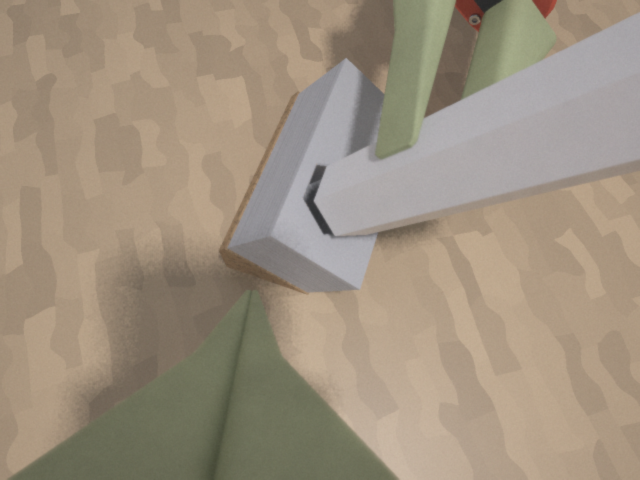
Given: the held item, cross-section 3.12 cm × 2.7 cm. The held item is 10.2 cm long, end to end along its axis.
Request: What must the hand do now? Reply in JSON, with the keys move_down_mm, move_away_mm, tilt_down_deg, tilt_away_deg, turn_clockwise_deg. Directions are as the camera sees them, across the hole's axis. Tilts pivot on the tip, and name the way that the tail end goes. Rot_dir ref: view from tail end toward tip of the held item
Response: {"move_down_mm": -1.8, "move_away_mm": 0.6, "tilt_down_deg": 1, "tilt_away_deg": 1, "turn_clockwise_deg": 1}
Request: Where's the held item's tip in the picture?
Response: (346, 201)
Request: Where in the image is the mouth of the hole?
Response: (337, 199)
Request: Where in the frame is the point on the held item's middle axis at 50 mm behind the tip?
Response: (451, 164)
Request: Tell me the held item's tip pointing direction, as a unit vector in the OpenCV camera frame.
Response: [-0.56, 0.14, 0.81]
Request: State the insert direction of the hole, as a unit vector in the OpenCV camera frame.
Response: [-0.58, 0.13, 0.80]
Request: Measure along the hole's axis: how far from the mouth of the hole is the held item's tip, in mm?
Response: 6.1 mm
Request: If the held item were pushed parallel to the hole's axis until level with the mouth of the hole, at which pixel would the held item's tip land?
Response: (337, 204)
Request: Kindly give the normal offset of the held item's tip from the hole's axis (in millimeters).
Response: 1.9 mm
